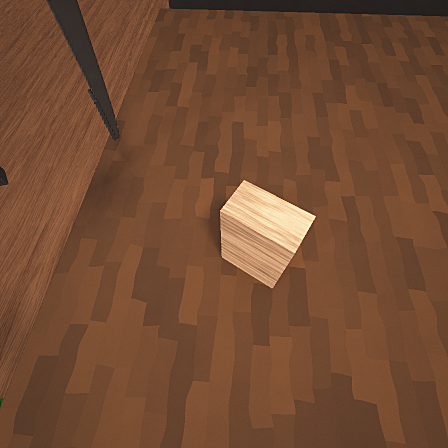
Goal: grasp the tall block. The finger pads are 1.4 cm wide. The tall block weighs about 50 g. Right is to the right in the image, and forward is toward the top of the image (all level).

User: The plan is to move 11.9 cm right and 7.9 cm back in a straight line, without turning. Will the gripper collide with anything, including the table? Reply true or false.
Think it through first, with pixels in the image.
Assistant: Path of the gripper's tip: [61, 155] to [231, 261]
Height above the table: 5.6 cm to 5.6 cm
After 10.1 cm, a finger hits the tall block at [239, 186].
Answer: true
